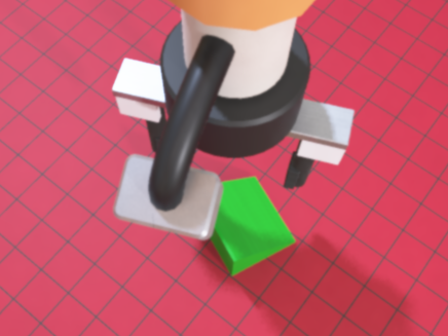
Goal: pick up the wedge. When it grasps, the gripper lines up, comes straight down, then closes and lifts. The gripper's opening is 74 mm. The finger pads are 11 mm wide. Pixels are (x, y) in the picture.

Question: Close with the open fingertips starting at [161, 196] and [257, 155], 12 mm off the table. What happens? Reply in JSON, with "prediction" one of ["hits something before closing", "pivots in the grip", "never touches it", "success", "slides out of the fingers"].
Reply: {"prediction": "never touches it"}
